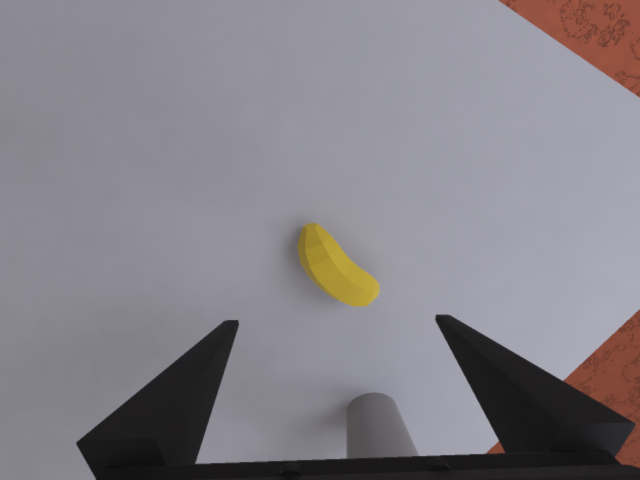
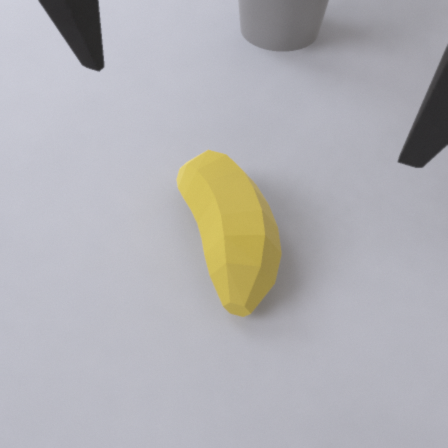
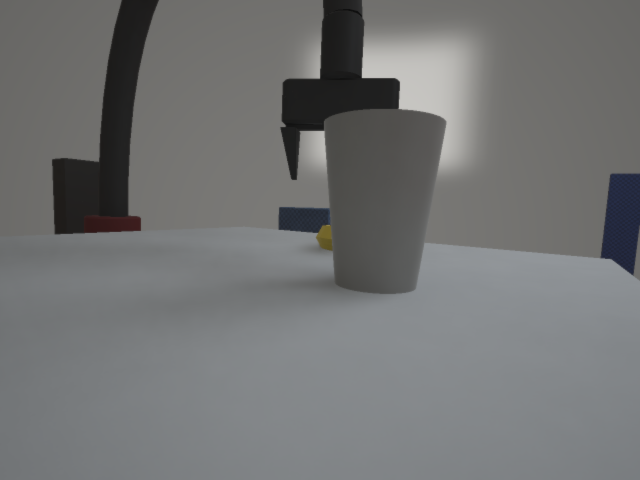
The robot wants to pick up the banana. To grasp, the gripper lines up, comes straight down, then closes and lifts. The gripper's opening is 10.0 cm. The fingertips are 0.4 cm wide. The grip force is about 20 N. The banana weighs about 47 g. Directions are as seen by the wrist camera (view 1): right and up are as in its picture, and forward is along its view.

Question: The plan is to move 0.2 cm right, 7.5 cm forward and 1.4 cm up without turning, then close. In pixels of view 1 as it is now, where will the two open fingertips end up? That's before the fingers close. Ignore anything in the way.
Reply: [272, 273] and [394, 270]

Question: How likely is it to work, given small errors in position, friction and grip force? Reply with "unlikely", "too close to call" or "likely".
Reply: likely

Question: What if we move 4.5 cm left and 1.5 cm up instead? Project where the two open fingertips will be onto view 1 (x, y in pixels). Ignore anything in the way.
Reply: [148, 293] and [346, 288]

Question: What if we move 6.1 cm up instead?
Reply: [238, 201] and [435, 198]

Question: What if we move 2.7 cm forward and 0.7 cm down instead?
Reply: [252, 318] and [414, 314]
